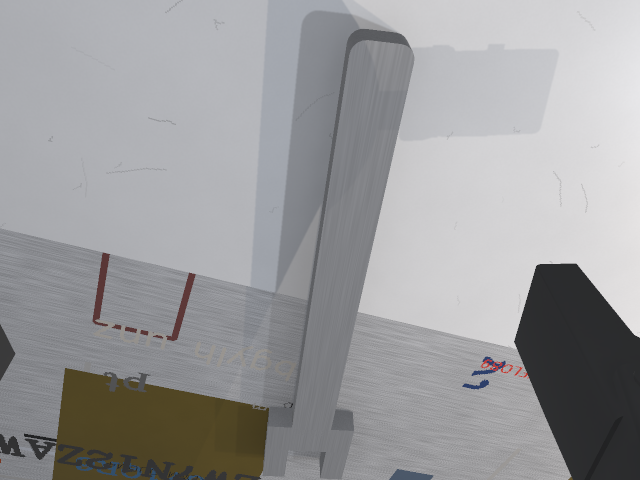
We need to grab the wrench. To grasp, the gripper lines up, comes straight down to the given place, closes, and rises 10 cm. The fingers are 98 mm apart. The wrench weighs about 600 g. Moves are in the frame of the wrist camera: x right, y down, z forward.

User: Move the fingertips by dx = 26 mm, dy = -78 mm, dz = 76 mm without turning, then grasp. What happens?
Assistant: It swings in the fingers, since they grip too far from its center of mass.
